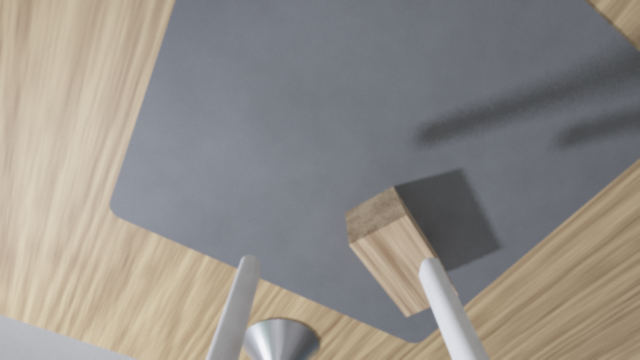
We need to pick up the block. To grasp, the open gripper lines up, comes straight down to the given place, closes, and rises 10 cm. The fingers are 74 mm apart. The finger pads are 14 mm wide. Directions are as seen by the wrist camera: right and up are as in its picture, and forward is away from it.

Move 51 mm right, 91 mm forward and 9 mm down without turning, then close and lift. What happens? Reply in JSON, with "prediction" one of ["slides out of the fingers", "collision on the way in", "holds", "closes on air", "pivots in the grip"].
{"prediction": "holds"}

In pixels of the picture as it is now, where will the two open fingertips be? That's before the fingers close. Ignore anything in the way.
[350, 242] and [445, 243]

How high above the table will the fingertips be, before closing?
6 mm

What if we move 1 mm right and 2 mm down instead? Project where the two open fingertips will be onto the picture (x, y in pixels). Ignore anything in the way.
[262, 269] and [420, 271]
